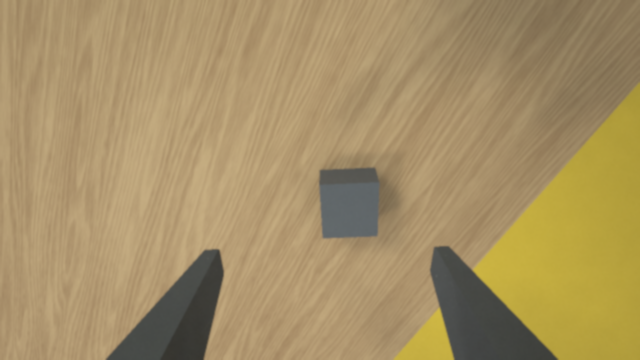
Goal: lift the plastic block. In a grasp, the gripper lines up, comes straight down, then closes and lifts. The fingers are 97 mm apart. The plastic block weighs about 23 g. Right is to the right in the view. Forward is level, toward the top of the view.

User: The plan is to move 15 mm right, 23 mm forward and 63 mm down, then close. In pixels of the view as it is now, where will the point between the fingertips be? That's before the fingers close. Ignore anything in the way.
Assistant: (352, 155)

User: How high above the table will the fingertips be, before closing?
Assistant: 9 mm

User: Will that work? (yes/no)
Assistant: no
